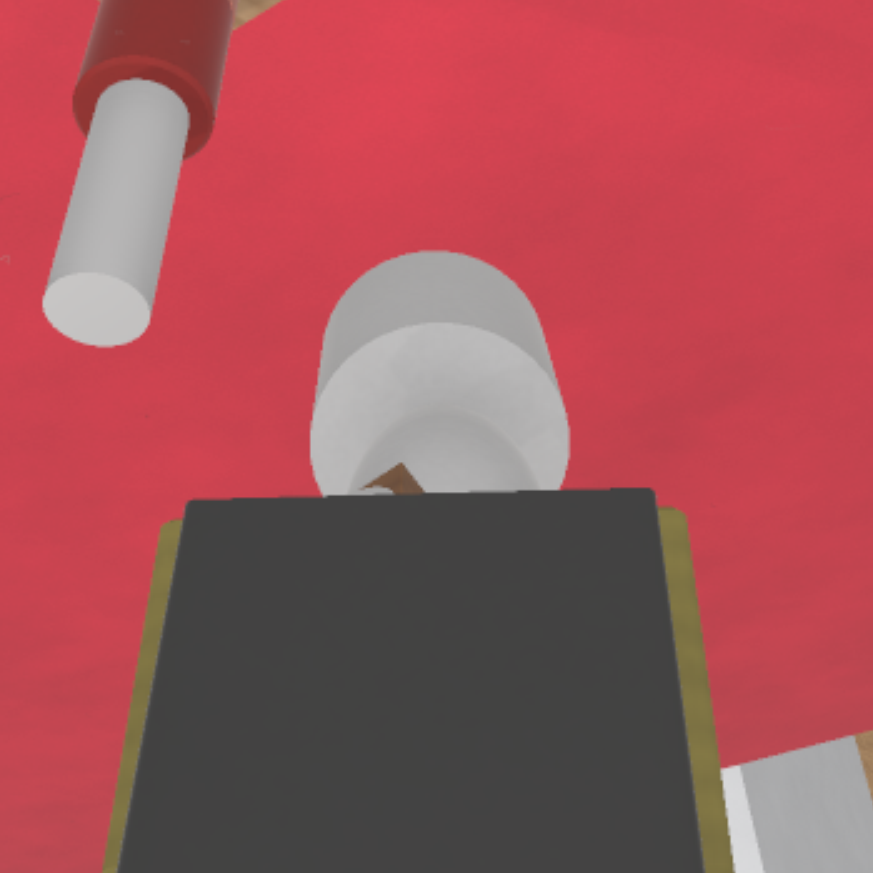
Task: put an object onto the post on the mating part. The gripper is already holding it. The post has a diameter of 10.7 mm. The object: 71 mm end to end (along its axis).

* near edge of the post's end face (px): [97, 273]

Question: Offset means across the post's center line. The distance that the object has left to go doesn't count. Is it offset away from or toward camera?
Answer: Toward
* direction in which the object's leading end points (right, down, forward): [0.02, -0.27, 0.96]

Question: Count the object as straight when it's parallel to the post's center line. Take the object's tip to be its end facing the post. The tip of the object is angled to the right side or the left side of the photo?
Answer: It is angled to the right side.

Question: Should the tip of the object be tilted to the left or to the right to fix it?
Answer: The tip should be tilted to the left.
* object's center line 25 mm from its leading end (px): [440, 465]
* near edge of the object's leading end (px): [453, 251]

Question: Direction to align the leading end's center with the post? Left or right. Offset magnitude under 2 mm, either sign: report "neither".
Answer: left
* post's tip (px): [96, 310]
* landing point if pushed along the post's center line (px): [434, 318]
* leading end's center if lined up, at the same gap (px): [87, 348]
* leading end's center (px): [433, 357]
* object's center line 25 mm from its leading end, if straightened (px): [430, 579]

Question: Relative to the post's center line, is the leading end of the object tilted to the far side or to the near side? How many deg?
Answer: far side, 28°

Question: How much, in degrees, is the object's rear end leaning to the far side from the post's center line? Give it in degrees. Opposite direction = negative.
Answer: -28
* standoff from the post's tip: 5 mm
